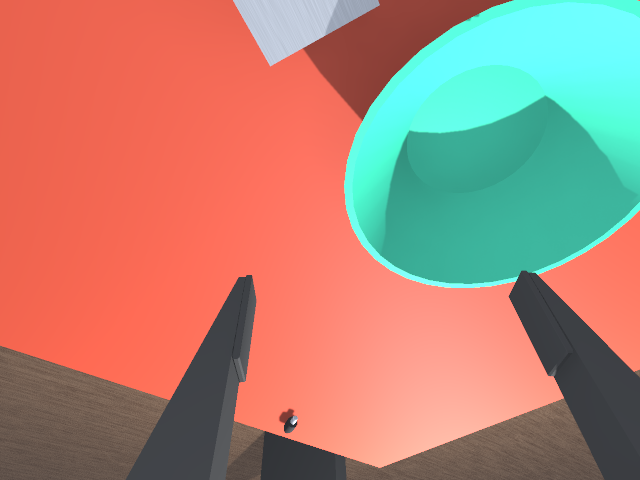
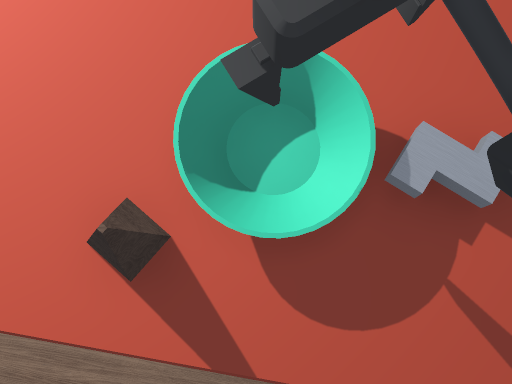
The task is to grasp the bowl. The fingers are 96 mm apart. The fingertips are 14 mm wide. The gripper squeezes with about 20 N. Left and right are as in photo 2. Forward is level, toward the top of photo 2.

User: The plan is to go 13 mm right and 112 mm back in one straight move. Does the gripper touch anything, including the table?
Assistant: No.
